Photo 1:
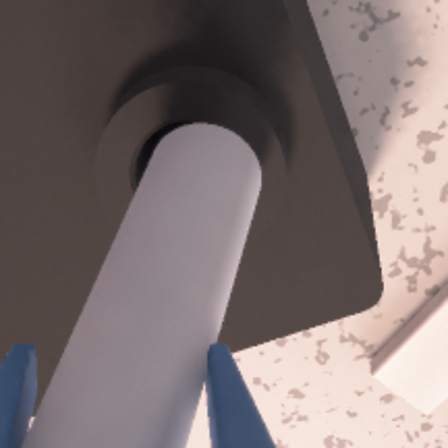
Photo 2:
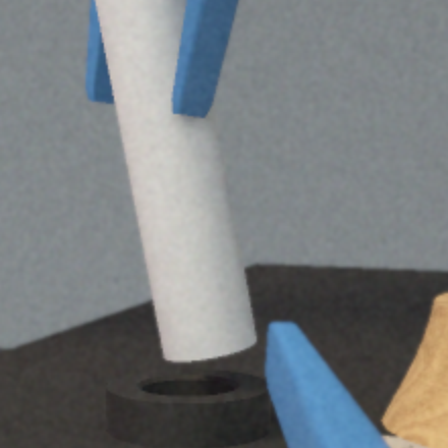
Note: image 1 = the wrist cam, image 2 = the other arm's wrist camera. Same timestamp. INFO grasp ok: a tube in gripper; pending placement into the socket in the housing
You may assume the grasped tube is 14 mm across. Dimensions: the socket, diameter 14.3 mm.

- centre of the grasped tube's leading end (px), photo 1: (205, 175)
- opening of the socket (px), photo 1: (189, 176)
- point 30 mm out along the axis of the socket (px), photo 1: (167, 277)
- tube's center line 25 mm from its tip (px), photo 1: (164, 288)
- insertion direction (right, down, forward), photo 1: [0.10, -0.52, 0.85]
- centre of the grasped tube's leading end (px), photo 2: (210, 348)
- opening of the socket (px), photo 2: (187, 385)
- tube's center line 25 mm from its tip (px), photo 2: (179, 183)
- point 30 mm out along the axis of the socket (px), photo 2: (187, 185)
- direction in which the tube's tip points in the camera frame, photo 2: [0.20, 0.96, 0.21]
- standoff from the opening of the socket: 5.7 mm
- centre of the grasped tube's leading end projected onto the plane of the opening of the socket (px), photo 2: (210, 385)
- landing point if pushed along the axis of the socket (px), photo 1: (208, 159)
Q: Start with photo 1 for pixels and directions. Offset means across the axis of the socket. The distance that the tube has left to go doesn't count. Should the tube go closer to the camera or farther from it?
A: Farther
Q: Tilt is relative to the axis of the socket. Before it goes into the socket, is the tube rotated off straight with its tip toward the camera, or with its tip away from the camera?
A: It's rotated with its tip toward the camera.
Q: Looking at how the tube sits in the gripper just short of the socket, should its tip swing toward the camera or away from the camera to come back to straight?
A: Its tip should swing 9° away from the camera.
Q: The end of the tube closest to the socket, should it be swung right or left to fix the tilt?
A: It should be swung left.
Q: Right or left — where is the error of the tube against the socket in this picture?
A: Right
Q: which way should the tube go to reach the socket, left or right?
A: left
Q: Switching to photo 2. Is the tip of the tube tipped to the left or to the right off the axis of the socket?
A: right
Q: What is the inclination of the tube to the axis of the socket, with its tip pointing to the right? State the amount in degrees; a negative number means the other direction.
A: +10
